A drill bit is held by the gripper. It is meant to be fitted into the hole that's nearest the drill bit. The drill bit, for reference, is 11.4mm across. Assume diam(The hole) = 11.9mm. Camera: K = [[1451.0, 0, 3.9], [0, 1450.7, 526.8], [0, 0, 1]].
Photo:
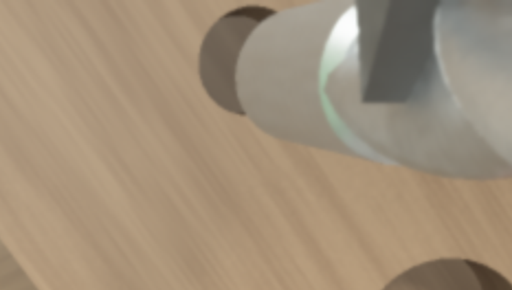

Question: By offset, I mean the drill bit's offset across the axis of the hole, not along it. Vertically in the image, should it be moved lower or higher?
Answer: Higher
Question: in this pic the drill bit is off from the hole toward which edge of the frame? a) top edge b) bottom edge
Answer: b
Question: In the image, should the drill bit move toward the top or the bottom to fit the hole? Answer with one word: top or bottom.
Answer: top
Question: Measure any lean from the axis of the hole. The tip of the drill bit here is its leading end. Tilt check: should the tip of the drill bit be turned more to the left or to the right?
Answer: right
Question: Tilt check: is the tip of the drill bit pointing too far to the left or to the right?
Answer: left
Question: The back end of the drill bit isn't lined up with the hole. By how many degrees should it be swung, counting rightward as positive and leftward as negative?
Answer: -3.4°
